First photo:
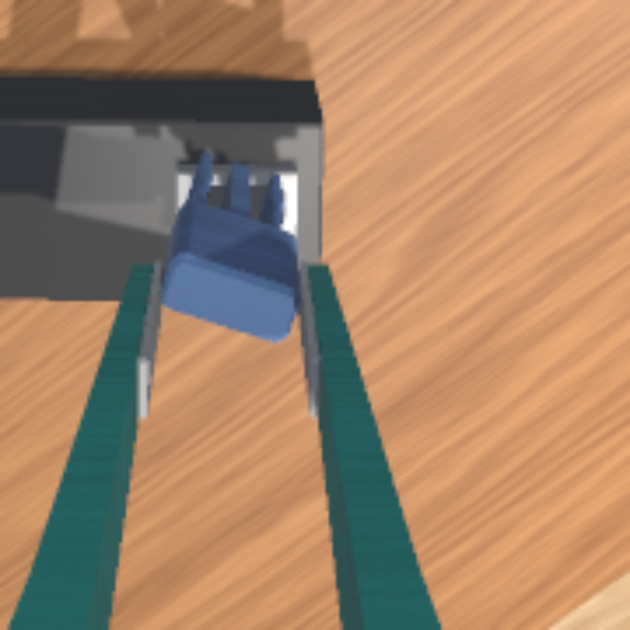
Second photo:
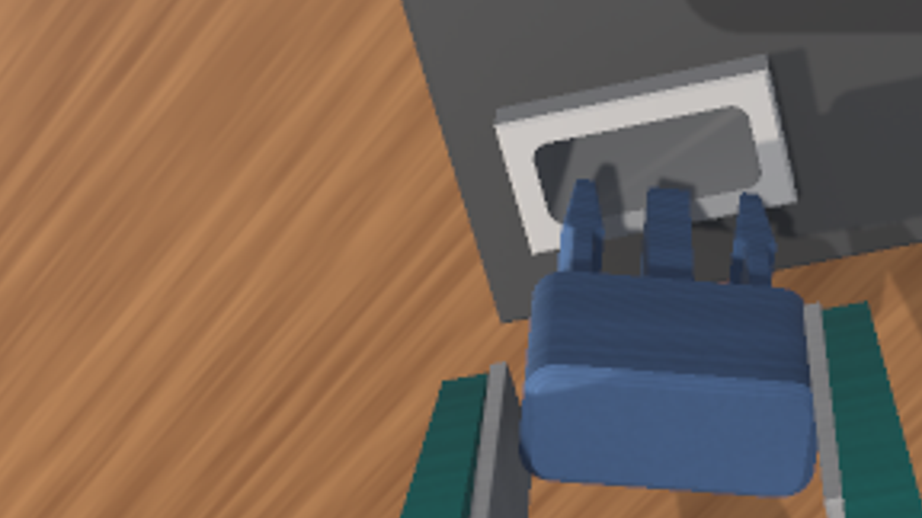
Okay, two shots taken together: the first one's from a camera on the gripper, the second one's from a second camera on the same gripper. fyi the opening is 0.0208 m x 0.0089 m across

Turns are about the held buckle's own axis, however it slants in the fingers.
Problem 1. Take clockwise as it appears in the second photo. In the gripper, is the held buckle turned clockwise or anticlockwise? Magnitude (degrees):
clockwise, 18°
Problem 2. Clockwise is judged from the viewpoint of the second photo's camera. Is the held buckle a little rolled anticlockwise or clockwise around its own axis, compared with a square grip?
clockwise
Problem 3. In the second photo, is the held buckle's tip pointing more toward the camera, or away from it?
away
